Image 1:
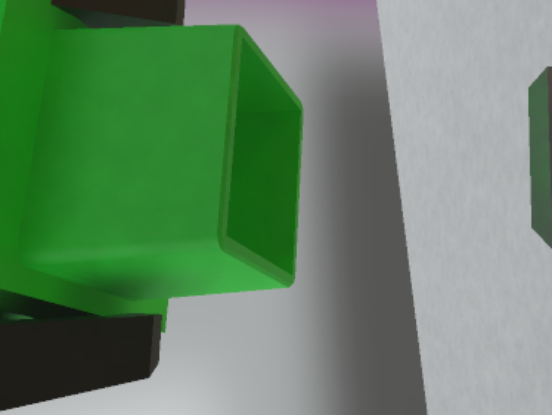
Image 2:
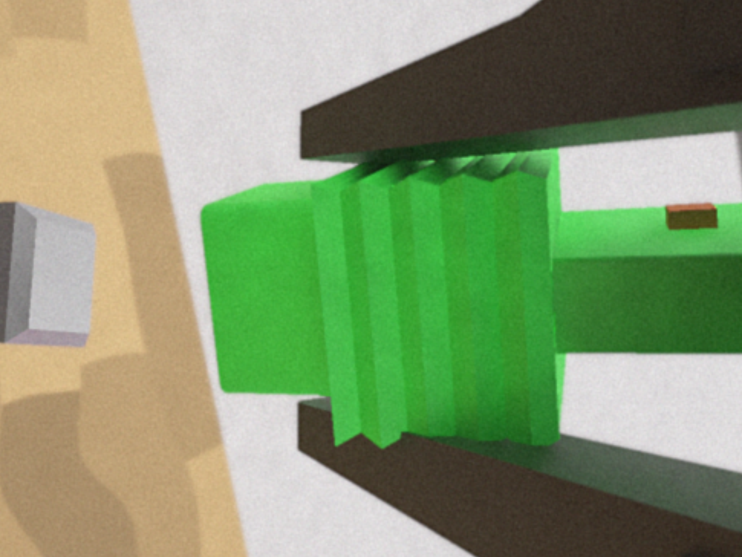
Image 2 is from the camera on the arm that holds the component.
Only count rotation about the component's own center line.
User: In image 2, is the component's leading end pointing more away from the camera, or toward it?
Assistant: Away

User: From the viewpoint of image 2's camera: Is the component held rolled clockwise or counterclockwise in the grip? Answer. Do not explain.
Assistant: Counterclockwise

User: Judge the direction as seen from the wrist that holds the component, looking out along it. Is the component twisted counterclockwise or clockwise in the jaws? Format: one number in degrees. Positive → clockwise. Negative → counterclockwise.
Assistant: -11
